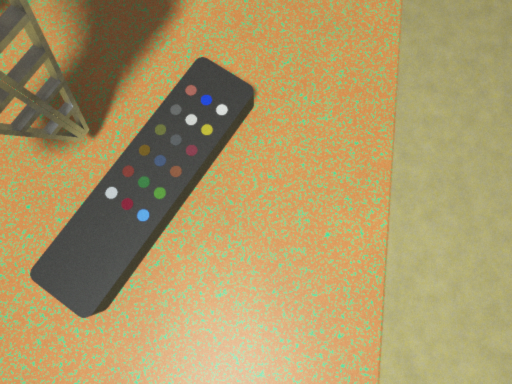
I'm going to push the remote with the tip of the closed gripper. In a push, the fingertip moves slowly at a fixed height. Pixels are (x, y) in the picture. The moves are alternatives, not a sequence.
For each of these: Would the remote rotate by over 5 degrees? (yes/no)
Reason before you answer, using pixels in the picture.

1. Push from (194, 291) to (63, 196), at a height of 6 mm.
Center of mass: (153, 180)
Looking along the push, its line passes 40 mm left of the center of mass.
Pushing on the left turns it clockwise.
Answer: yes

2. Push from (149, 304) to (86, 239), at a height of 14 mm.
Center of mass: (153, 180)
Looking along the push, its line passes 51 mm left of the center of mass.
Pushing on the left turns it clockwise.
Answer: yes

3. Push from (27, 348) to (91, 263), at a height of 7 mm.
Center of mass: (153, 180)
The line of the push goes through the center of mass.
That leaves almost no lever to turn it.
Answer: no

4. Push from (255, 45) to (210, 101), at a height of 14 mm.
Center of mass: (153, 180)
The line of the push goes through the center of mass.
That leaves almost no lever to turn it.
Answer: no

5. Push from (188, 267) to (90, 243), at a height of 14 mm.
Center of mass: (153, 180)
Looking along the push, its line passes 46 mm left of the center of mass.
Pushing on the left turns it clockwise.
Answer: yes

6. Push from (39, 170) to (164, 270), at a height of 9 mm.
Center of mass: (153, 180)
Looking along the push, its line passes 38 mm right of the center of mass.
Pushing on the right turns it counterclockwise.
Answer: yes

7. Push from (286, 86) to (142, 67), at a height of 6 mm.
Center of mass: (153, 180)
Looking along the push, its line passes 78 mm right of the center of mass.
Pushing on the right turns it counterclockwise.
Answer: yes

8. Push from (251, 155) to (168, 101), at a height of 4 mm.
Center of mass: (153, 180)
Looking along the push, its line passes 49 mm right of the center of mass.
Pushing on the right turns it counterclockwise.
Answer: yes
